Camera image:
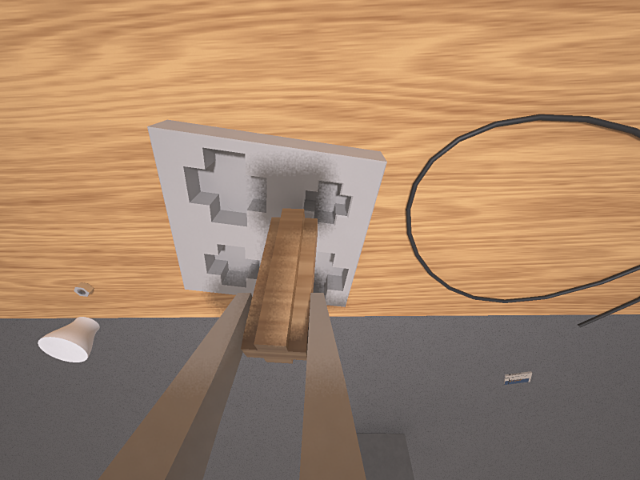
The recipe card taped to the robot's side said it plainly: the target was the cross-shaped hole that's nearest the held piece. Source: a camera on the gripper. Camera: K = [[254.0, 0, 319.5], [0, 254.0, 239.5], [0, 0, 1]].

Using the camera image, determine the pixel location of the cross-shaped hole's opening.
[326, 204]
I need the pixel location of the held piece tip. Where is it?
[295, 224]
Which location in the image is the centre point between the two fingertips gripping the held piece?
[282, 304]
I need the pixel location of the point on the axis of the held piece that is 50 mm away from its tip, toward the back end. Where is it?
[284, 291]
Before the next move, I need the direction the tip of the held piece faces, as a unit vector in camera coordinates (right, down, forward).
[0.05, -0.78, 0.63]
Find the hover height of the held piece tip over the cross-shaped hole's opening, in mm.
14 mm
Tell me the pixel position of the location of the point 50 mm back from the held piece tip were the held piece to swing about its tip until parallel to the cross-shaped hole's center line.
[285, 274]
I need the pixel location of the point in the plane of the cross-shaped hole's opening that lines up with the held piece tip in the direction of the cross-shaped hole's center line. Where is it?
[297, 215]
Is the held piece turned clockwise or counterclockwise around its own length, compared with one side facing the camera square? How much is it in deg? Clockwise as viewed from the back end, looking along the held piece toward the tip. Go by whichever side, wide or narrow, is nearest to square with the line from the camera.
Counterclockwise, 11 degrees
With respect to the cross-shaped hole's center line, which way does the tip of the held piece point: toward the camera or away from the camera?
Toward
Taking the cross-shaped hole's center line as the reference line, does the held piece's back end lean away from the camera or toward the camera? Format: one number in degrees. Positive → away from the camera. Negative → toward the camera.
17
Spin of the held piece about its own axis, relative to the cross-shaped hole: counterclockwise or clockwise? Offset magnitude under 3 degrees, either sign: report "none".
Counterclockwise
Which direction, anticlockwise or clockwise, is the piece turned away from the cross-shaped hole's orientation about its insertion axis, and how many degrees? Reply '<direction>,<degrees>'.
anticlockwise,8
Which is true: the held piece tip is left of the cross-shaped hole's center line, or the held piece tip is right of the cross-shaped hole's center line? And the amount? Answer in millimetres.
Left, 20 mm
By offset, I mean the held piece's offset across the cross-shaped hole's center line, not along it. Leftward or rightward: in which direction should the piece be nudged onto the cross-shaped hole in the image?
Rightward
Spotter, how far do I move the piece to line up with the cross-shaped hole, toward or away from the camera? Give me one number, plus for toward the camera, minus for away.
+11 mm
